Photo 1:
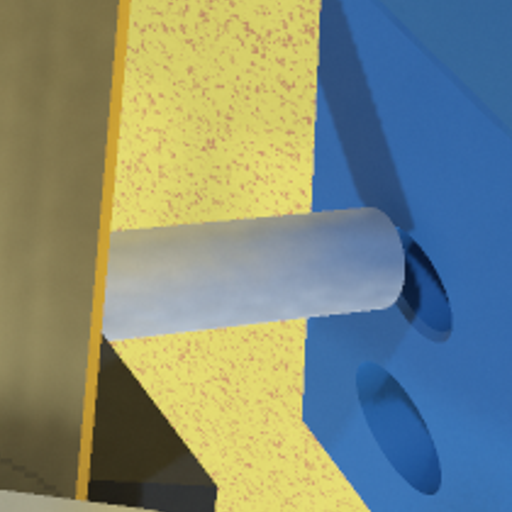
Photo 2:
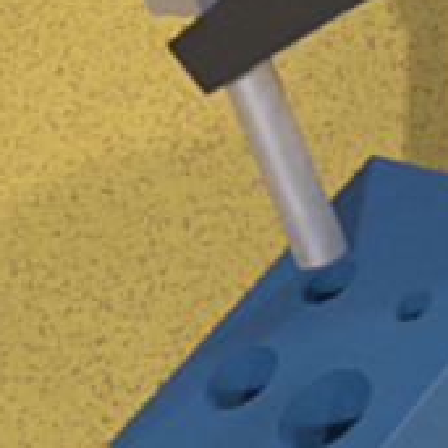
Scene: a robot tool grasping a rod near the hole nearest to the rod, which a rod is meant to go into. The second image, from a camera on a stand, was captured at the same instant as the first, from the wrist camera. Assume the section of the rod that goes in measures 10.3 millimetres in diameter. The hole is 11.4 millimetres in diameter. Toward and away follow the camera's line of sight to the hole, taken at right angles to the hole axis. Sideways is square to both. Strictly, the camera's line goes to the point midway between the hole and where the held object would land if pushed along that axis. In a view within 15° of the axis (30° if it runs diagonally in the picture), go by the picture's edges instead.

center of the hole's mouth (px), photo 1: [412, 283]
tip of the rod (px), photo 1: [374, 257]
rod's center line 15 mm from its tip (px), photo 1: [247, 271]
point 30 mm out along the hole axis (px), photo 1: [158, 404]
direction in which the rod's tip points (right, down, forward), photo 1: [0.93, -0.03, 0.36]
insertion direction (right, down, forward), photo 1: [0.90, -0.36, 0.24]
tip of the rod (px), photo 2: [322, 255]
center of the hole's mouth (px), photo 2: [328, 279]
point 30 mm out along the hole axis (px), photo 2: [246, 177]
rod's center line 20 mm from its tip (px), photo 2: [286, 167]
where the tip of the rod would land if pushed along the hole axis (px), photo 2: [330, 265]
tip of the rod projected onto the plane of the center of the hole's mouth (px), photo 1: [399, 246]
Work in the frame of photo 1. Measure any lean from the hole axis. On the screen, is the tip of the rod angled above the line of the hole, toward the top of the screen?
No
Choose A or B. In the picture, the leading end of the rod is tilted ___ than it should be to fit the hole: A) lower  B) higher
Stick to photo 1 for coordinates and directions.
A
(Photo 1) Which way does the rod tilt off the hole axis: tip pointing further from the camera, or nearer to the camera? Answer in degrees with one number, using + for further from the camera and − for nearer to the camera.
13
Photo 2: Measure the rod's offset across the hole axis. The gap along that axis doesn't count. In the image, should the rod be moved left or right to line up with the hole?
Left
